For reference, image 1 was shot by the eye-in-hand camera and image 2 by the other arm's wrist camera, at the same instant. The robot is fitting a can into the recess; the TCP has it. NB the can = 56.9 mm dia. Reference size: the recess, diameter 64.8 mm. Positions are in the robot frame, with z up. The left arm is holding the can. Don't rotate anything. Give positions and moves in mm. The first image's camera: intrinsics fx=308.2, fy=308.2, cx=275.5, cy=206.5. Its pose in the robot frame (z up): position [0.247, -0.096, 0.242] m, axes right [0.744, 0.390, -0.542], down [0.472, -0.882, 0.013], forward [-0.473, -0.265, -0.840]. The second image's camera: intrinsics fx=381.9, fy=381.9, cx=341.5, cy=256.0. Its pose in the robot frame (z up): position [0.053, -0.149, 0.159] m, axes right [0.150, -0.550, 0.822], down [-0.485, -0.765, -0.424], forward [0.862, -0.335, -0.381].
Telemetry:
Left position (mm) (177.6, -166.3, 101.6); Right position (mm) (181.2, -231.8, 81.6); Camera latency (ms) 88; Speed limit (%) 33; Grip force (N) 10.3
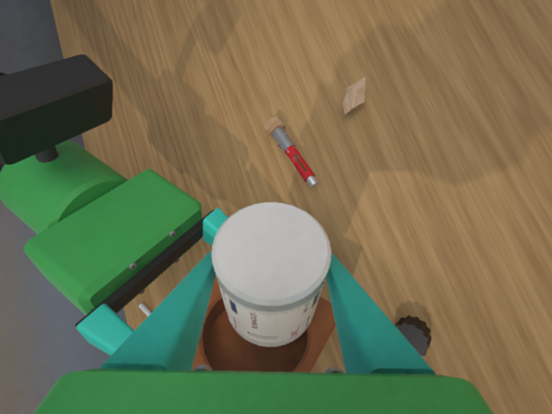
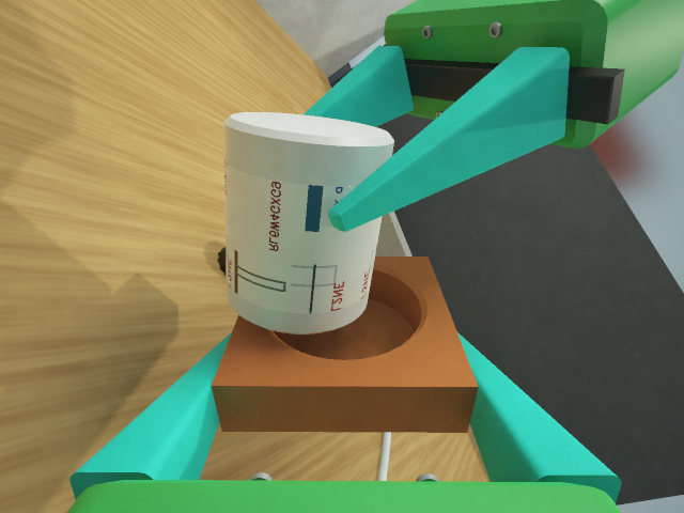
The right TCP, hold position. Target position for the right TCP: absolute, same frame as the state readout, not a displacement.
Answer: (181.2, -231.8, 81.6)
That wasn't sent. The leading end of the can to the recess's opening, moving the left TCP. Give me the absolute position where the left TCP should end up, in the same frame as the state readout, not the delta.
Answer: (181.9, -180.0, 114.8)
